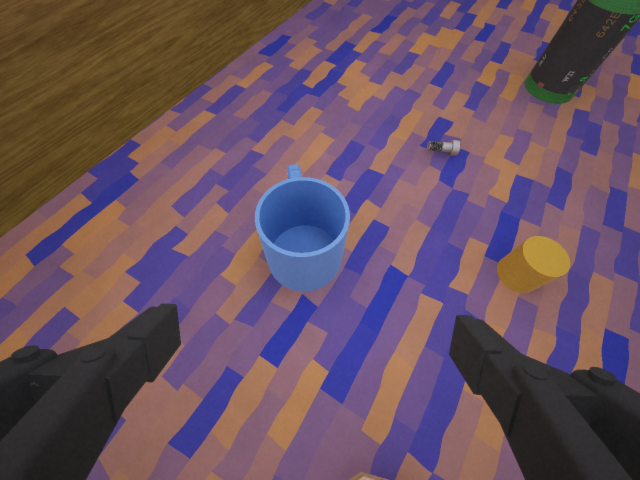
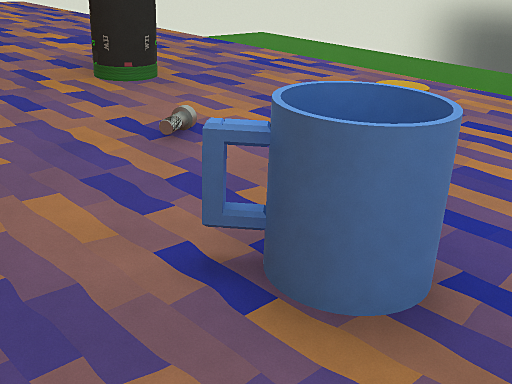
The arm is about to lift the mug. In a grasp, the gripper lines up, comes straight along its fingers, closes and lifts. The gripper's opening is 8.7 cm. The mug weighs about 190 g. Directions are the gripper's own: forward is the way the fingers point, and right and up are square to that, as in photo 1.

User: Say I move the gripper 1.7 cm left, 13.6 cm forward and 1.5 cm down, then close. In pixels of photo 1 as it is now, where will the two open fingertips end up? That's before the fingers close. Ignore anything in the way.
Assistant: [240, 242] and [353, 247]

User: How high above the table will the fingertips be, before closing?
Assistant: 7.3 cm

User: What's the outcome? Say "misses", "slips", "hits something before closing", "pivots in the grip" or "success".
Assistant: slips

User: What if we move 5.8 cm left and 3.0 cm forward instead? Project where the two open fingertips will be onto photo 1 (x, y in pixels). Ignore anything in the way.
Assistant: [72, 278] and [281, 286]

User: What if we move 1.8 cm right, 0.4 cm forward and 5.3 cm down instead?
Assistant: [244, 441] and [471, 450]

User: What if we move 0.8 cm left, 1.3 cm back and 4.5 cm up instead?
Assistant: [104, 186] and [471, 200]

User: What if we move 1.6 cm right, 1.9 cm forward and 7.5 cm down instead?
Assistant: [249, 449] and [442, 456]

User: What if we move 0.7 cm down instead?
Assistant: [181, 344] and [448, 354]

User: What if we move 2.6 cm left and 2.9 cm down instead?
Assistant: [112, 396] and [363, 405]

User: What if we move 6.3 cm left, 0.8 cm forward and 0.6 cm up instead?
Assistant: [3, 288] and [260, 298]
